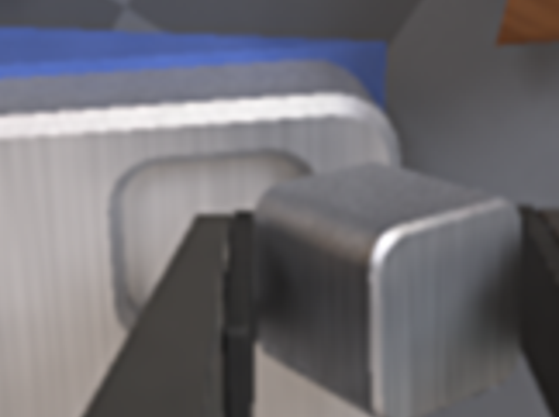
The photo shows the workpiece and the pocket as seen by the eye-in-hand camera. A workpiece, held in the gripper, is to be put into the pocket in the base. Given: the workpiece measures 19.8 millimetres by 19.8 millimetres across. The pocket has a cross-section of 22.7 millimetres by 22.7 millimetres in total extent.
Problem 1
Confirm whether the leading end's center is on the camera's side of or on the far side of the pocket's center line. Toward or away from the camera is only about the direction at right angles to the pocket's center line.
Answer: Camera's side
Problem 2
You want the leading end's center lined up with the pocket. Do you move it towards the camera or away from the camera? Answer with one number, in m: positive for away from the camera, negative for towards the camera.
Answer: 0.003
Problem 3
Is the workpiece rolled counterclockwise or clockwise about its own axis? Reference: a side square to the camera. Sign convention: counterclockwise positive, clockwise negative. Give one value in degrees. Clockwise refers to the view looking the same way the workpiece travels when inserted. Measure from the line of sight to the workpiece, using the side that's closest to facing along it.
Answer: 31
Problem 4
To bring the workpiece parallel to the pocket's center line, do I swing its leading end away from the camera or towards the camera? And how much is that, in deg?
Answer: 0°
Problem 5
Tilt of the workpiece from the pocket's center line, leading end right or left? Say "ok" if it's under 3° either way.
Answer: Left
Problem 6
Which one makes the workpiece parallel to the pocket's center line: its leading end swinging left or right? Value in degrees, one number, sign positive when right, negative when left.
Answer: 27
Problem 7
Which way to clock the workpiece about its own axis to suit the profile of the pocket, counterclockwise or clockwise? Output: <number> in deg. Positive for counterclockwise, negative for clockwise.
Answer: 2
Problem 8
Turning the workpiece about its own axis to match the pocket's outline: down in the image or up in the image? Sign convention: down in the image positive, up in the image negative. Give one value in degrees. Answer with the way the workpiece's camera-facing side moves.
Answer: 2
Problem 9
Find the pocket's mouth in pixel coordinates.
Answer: (217, 250)
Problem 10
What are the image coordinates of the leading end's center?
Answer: (325, 257)
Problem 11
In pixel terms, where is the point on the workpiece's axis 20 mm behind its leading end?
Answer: (451, 311)
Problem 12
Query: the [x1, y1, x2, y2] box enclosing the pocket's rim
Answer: [119, 158, 308, 340]
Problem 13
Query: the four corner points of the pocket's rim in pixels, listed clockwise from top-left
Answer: (119, 172), (307, 158), (308, 322), (130, 340)
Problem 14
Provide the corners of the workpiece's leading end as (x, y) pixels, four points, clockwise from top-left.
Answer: (252, 192), (387, 161), (390, 314), (259, 358)
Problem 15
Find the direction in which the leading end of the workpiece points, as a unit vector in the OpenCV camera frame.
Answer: [-0.58, -0.13, 0.80]
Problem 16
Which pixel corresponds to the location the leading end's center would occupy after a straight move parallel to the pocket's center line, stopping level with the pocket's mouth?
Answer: (301, 202)
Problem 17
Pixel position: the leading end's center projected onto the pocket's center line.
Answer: (232, 310)
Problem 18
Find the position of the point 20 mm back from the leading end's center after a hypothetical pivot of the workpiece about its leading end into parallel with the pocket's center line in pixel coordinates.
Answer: (367, 354)
